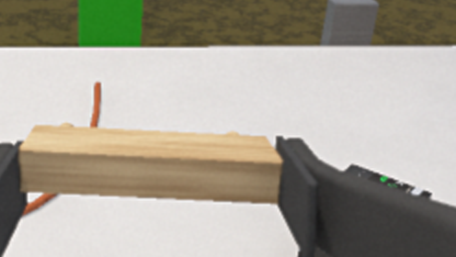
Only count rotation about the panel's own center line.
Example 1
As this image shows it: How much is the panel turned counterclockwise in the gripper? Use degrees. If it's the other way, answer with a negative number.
-4
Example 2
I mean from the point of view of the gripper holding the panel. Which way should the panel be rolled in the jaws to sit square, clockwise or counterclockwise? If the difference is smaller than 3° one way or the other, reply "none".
Counterclockwise
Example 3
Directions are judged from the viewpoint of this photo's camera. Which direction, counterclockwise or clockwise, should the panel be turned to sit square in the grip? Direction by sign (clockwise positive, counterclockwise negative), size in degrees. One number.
-4
